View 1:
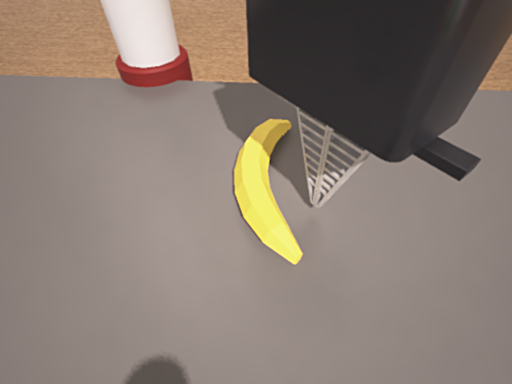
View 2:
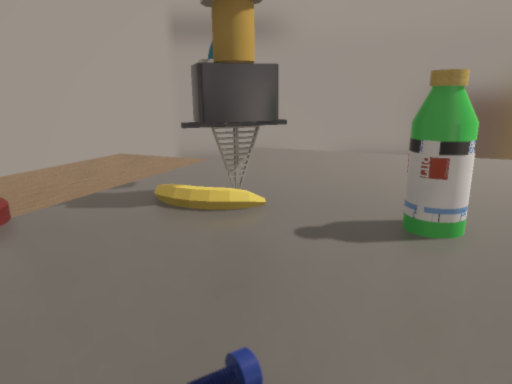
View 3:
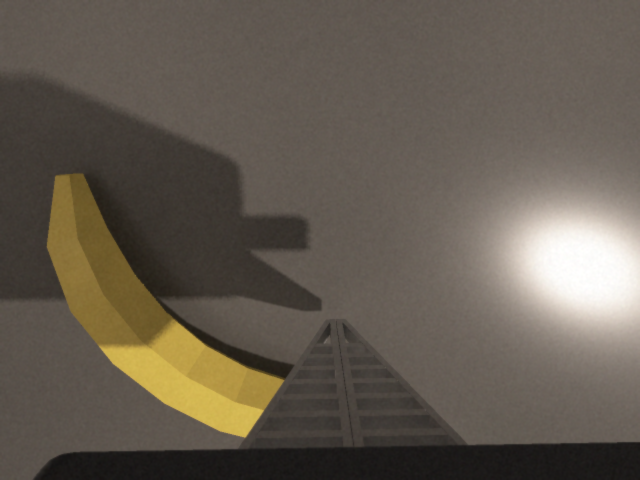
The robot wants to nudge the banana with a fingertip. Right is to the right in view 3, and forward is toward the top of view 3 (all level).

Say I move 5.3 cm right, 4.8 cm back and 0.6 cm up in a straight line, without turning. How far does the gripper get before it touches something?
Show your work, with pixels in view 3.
Path of the gripper's tip: [335, 325] to [471, 444]
Height above the table: 1.1 cm to 1.6 cm
Nothing is in the way.
Answer: All the way
